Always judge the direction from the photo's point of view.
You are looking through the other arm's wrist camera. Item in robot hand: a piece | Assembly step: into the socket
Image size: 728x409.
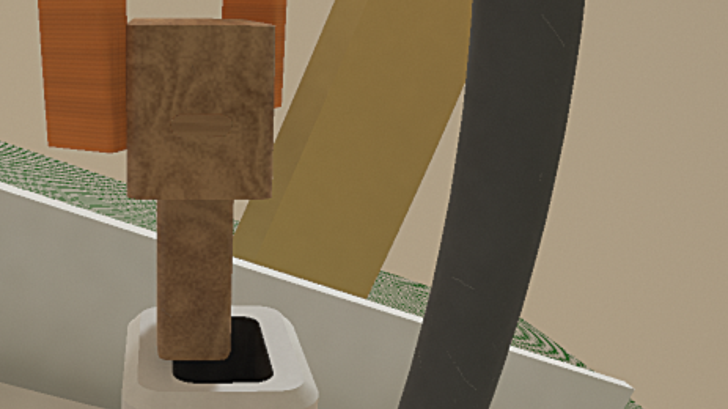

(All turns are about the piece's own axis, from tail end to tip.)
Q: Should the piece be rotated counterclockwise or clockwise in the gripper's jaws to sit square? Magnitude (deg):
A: clockwise, 31°
